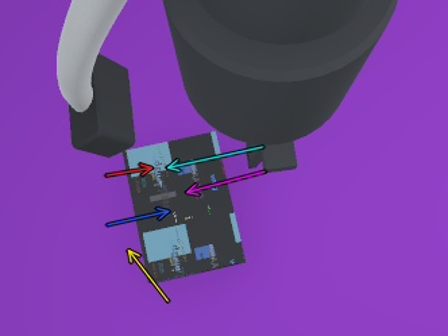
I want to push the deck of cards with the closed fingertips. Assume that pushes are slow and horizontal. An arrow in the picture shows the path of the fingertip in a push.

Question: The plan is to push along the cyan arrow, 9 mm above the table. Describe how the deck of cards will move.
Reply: It slides, and turns counterclockwise by about 35° (seen from above).
